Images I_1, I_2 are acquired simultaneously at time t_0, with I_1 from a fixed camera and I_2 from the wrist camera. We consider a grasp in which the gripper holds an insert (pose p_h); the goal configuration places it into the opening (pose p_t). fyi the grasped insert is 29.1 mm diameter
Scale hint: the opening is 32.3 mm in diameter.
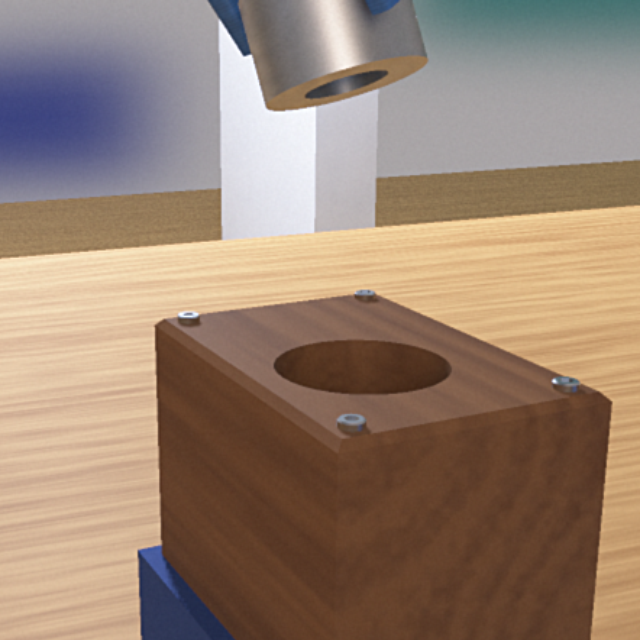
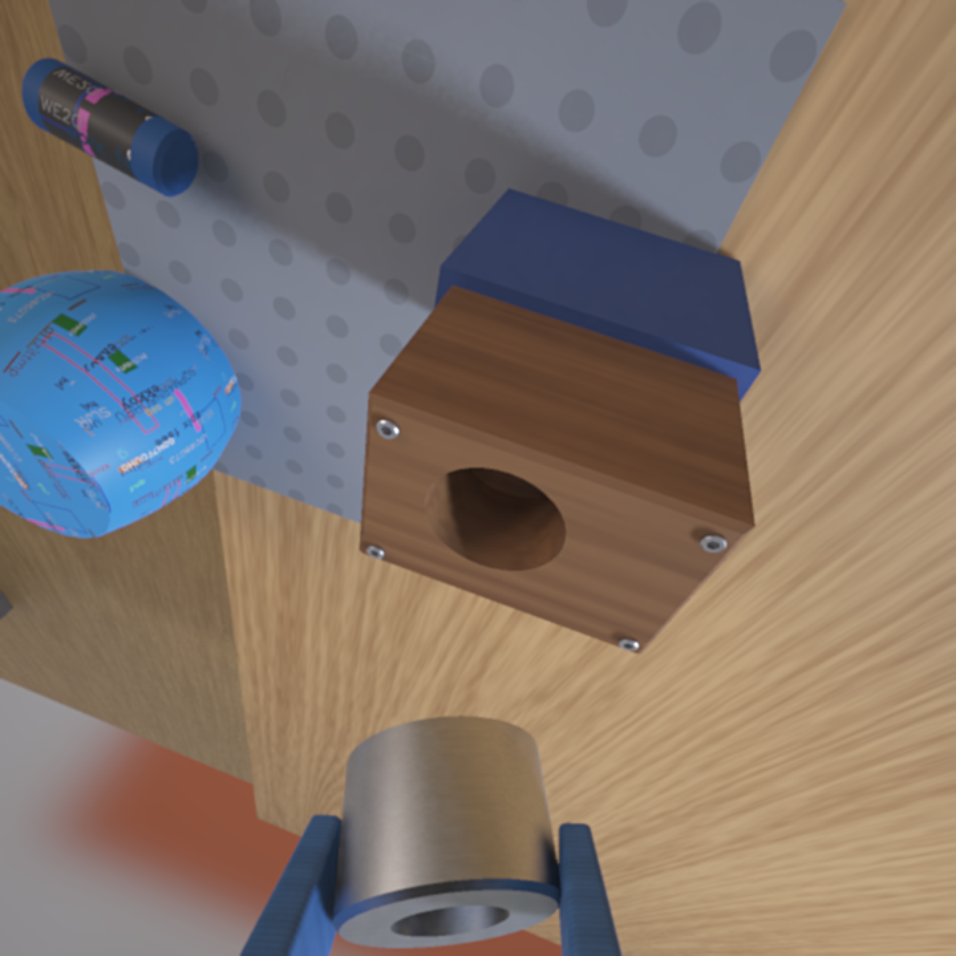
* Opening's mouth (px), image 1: (362, 365)
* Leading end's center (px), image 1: (346, 84)
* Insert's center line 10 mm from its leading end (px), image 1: (331, 28)
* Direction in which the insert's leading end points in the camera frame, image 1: [0.26, 0.97, 0.02]
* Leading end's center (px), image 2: (444, 762)
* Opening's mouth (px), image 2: (493, 523)
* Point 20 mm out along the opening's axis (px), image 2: (466, 596)
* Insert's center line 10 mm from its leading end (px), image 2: (447, 837)
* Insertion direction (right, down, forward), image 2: [0.27, -0.65, 0.71]
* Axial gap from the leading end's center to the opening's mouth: 4.97 cm
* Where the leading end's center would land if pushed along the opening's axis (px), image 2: (517, 527)
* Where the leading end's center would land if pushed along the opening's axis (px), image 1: (341, 358)

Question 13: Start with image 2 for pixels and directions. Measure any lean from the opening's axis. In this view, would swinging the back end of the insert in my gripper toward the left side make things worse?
No

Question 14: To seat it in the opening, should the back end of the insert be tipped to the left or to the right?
left

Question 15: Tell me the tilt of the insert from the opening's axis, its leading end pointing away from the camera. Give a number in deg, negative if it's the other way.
7

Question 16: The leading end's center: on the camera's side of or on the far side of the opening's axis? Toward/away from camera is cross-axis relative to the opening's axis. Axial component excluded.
Camera's side

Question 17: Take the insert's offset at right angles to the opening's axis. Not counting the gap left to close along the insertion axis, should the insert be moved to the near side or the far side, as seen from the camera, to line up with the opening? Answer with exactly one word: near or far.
far

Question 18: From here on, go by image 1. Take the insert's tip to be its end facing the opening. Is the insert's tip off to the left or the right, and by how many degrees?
The right, 16°

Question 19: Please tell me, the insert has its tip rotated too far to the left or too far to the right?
Too far to the right.

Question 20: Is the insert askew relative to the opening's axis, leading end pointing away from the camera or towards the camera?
Towards
